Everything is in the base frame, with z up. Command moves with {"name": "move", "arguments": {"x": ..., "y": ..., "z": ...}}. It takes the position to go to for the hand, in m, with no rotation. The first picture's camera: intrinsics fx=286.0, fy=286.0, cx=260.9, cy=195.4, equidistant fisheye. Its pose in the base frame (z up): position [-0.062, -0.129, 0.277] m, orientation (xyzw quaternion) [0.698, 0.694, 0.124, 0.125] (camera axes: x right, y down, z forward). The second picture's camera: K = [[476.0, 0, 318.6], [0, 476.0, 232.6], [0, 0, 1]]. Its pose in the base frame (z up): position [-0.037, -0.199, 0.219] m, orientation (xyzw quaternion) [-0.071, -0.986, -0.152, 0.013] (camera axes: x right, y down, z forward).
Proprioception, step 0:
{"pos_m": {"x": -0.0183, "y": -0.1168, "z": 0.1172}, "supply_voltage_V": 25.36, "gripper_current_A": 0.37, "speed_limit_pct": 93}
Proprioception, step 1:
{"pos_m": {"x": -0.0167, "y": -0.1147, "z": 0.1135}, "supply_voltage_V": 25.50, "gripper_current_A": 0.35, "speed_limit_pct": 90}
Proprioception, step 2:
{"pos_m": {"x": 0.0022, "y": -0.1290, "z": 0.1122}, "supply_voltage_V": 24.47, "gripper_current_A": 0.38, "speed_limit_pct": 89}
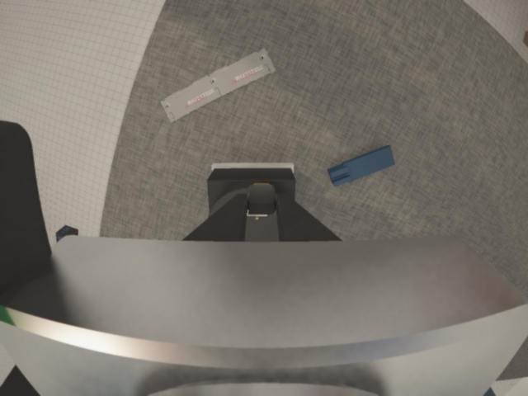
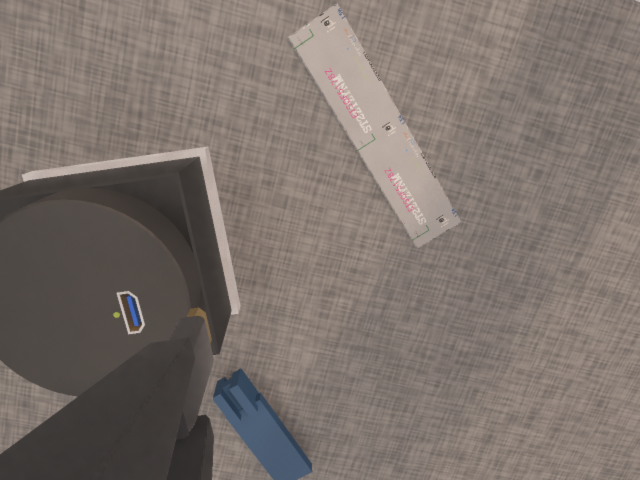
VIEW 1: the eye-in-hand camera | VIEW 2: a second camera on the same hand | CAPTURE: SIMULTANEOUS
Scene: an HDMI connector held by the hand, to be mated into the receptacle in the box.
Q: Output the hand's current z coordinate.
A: 0.1122
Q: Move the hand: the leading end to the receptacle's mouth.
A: {"name": "move", "arguments": {"x": 0.0275, "y": -0.1330, "z": 0.1017}}
